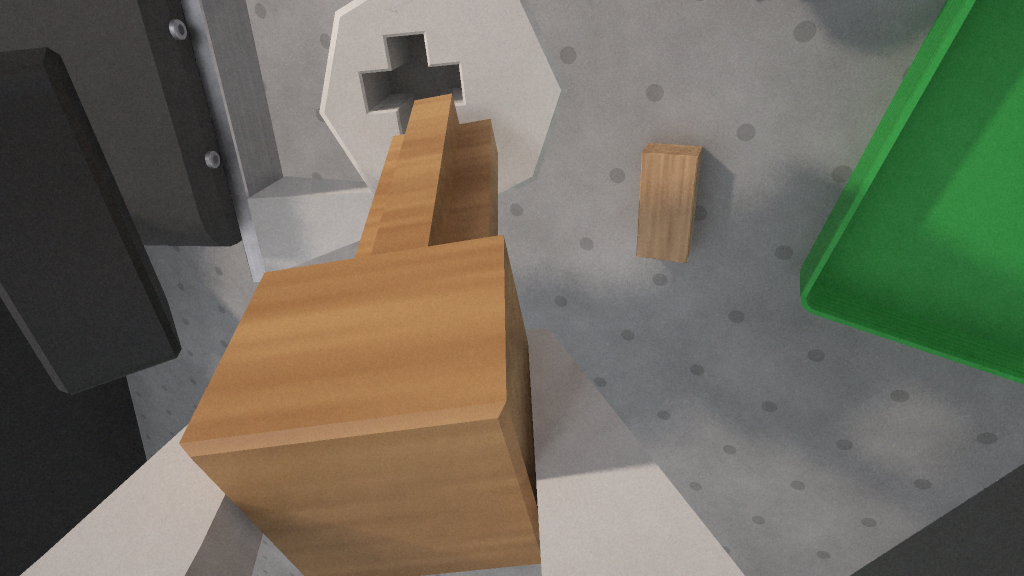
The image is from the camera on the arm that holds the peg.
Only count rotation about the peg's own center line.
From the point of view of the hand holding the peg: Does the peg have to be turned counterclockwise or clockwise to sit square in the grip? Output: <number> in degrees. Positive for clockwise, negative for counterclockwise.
6

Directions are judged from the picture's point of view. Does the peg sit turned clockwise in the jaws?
No

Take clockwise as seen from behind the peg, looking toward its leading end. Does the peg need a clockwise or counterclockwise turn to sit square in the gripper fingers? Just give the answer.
Clockwise
